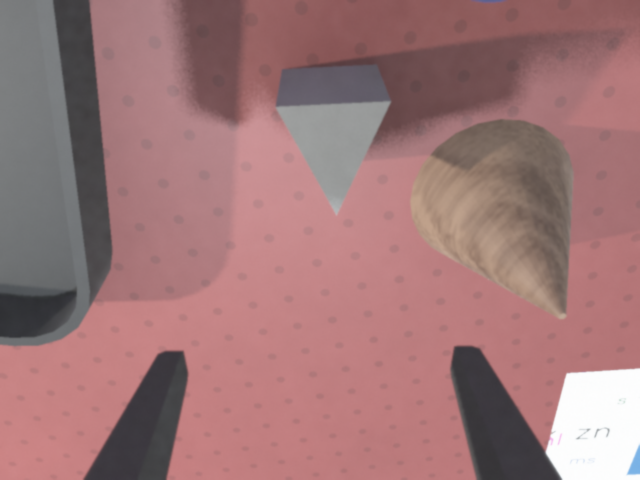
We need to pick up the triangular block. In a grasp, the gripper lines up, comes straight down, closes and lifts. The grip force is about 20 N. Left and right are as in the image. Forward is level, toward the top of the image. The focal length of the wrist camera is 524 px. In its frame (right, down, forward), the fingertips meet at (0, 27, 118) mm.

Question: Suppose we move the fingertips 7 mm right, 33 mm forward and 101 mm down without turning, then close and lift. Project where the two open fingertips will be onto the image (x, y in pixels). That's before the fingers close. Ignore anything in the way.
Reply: (250, 83) and (420, 80)

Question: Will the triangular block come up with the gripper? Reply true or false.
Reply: true

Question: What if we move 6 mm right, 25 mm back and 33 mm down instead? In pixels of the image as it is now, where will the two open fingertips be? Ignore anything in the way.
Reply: (240, 340) and (436, 337)

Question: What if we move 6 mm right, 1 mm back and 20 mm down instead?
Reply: (223, 307) and (455, 303)
